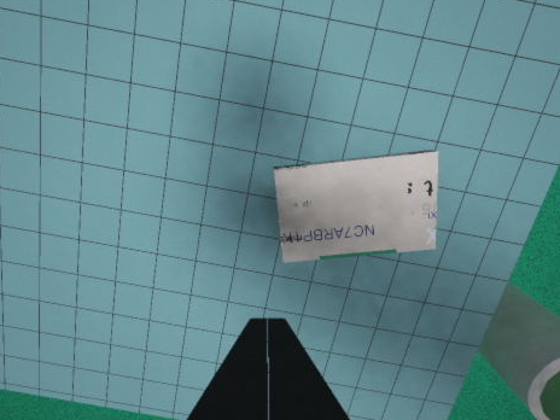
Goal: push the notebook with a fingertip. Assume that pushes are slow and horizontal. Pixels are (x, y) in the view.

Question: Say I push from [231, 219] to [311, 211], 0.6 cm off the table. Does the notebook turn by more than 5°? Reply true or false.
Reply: false
